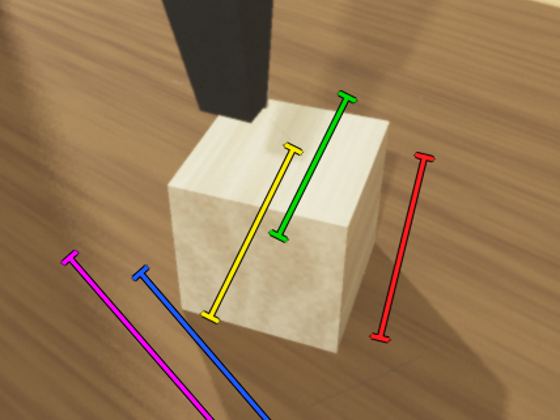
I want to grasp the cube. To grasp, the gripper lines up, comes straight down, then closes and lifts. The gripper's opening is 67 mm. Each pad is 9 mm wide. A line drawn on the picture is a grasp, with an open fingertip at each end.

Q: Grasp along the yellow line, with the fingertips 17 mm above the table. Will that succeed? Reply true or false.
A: true
